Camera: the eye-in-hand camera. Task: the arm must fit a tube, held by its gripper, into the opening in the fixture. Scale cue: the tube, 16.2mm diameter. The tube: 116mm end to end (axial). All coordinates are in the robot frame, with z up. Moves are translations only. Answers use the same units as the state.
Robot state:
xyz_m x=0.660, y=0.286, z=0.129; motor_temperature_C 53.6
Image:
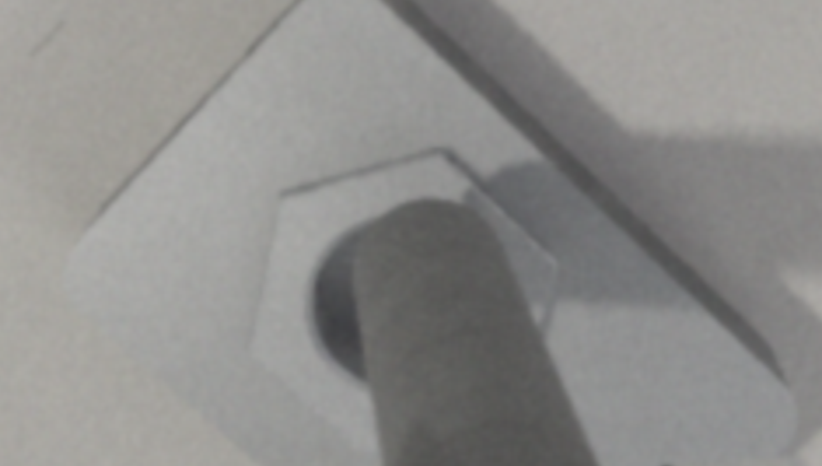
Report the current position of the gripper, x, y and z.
x=0.660, y=0.286, z=0.129
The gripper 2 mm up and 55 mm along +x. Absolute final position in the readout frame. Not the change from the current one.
x=0.715, y=0.286, z=0.131
